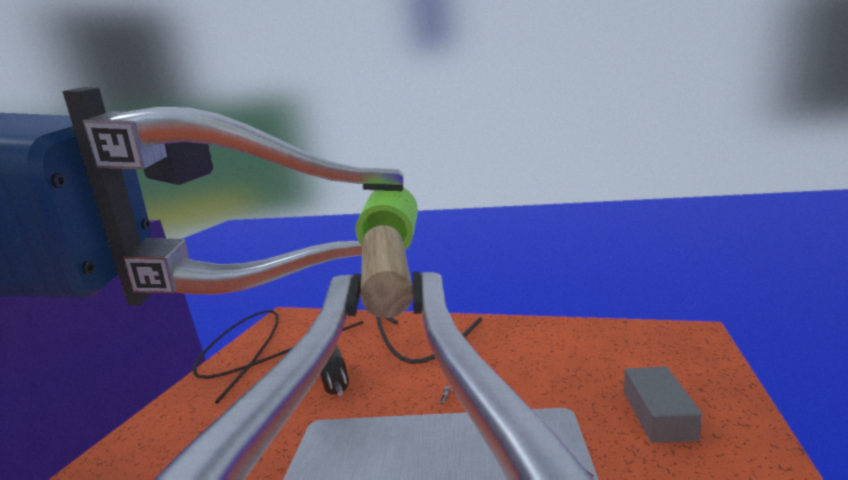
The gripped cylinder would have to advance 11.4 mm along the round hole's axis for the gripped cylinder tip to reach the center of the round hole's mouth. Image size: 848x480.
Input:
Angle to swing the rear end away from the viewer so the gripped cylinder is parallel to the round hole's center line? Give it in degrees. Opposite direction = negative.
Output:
9
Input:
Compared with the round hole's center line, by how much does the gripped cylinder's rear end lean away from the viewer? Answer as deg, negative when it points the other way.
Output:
-9
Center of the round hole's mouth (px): (384, 231)
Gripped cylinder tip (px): (382, 244)
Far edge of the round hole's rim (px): (378, 250)
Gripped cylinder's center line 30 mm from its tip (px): (386, 281)
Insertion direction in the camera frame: [0.06, -0.44, 0.90]
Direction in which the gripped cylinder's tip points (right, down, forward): [-0.12, -0.35, 0.93]
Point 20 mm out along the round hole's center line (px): (375, 257)
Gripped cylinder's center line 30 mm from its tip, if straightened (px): (367, 290)
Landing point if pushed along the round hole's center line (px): (387, 230)
